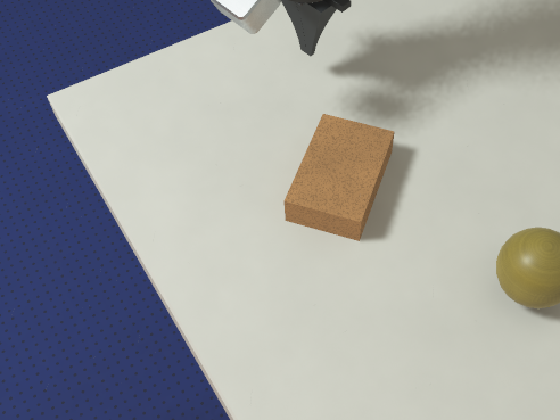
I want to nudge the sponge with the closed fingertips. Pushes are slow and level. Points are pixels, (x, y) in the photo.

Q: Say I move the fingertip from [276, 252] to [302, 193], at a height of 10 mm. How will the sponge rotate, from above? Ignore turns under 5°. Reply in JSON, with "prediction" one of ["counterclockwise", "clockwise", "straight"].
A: {"prediction": "clockwise"}

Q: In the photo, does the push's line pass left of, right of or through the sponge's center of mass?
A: Left of it

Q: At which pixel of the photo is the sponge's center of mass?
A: [340, 175]

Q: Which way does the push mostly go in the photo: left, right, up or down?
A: up
